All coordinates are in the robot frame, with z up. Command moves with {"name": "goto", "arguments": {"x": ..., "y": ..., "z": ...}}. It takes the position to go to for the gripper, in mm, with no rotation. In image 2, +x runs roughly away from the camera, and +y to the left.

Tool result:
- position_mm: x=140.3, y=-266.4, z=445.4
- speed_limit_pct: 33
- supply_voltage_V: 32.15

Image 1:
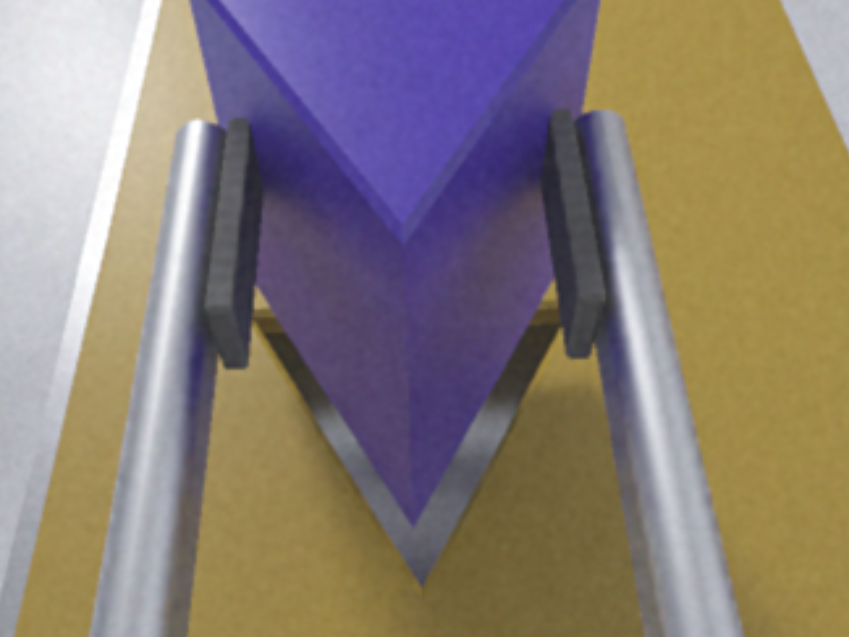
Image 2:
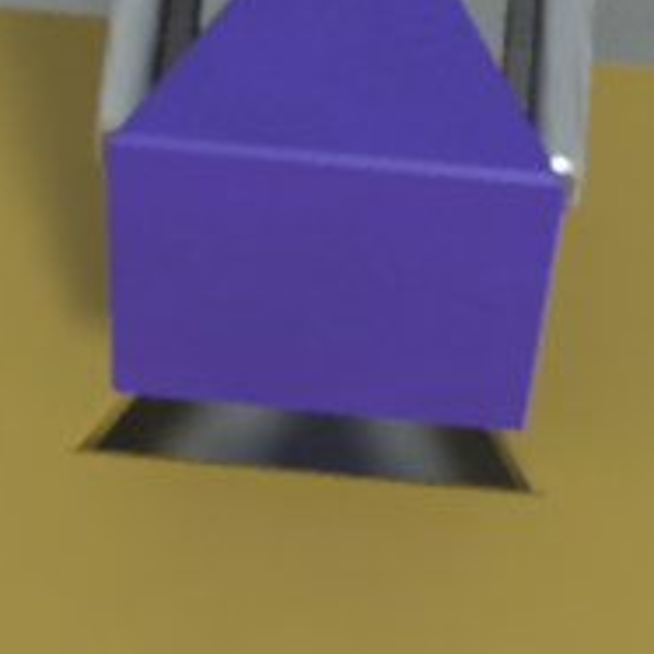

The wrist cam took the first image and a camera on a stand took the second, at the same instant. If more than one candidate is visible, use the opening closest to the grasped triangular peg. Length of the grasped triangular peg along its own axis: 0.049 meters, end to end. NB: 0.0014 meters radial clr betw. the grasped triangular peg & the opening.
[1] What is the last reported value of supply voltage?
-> 32.15 V

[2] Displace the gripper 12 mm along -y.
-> {"name": "goto", "arguments": {"x": 140.3, "y": -278.4, "z": 445.4}}
